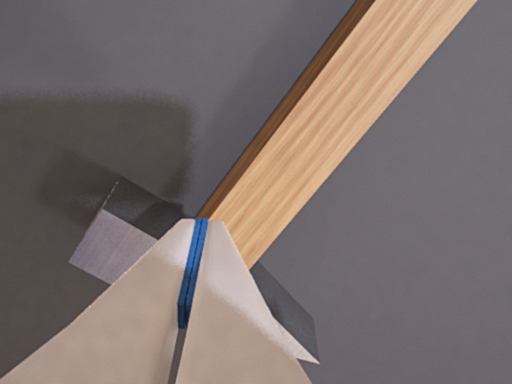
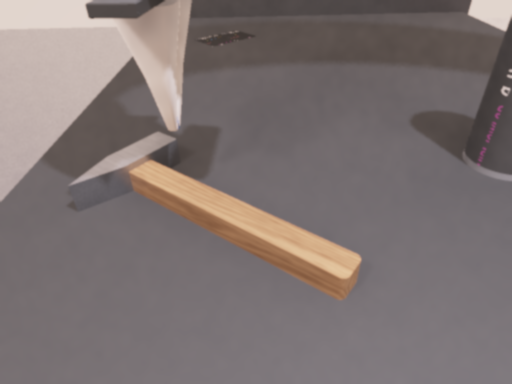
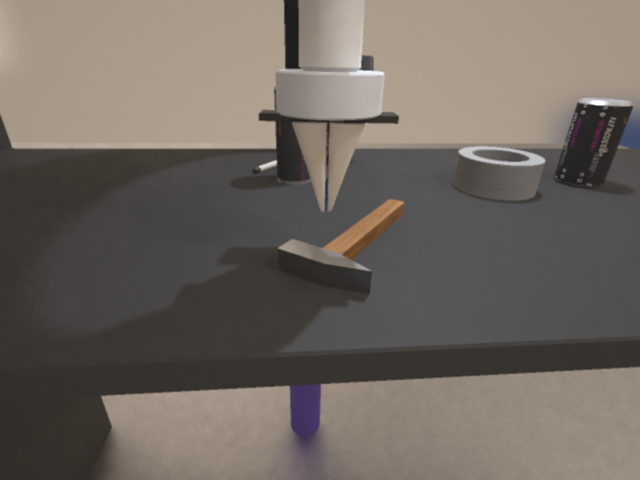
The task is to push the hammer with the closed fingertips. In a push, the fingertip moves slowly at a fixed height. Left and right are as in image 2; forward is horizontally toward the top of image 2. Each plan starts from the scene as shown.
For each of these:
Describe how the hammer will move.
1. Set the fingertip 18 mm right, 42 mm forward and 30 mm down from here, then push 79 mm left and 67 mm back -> It slides, and turns clockwise by about 35° (seen from above).
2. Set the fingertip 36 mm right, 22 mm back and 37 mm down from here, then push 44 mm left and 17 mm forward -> It slides, and turns clockwise by about 15° (seen from above).
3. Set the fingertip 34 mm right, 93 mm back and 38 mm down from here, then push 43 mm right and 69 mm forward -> It slides, and turns counterclockwise by about 30° (seen from above).
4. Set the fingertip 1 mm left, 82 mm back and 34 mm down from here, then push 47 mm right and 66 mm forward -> It slides, and turns counterclockwise by about 30° (seen from above).
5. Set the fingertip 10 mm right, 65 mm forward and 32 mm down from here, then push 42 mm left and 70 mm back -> It slides along with almost no turn.
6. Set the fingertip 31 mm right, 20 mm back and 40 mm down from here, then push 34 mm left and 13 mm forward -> It slides, and turns clockwise by about 10° (seen from above).
